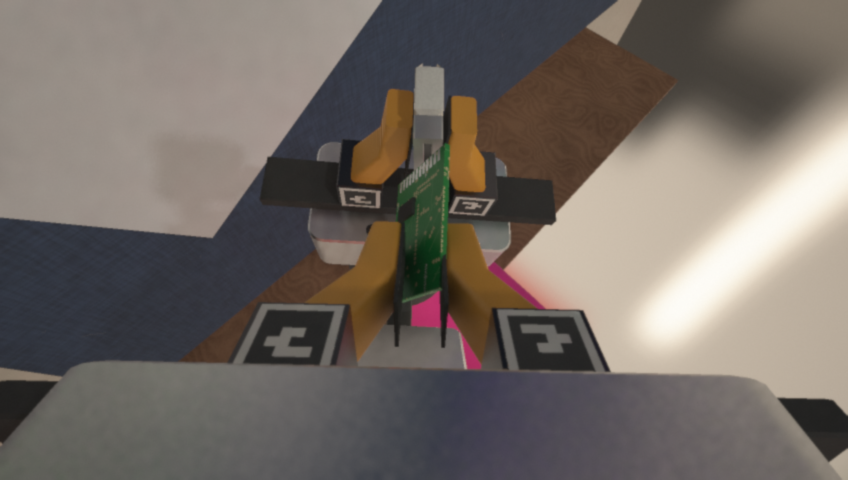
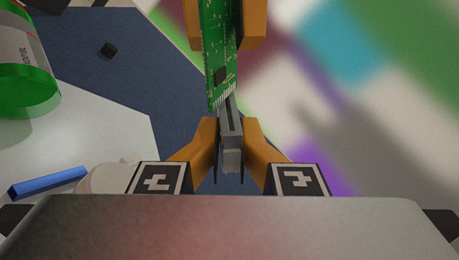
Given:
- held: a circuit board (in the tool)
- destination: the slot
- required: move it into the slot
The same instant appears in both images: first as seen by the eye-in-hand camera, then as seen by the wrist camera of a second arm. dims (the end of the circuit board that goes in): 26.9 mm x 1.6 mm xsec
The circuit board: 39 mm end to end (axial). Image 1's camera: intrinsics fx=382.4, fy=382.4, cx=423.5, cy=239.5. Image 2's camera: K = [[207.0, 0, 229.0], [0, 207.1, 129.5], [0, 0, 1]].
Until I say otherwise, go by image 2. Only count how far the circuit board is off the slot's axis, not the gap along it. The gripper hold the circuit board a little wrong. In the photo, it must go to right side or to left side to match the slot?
Right side
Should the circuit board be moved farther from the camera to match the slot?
No
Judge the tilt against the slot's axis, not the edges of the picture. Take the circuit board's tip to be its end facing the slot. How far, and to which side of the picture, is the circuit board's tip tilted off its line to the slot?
2° to the right
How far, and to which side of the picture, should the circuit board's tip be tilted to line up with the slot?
2° to the left
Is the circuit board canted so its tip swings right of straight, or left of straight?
Right
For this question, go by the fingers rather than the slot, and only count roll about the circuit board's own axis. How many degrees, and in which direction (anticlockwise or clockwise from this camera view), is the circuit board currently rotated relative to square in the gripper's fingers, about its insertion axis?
29°, clockwise
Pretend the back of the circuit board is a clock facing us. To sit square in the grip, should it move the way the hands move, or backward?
It should move backward, 29°.
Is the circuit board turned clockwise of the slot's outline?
Yes.
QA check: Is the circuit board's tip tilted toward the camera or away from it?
The tip is tilted 5° toward the camera.
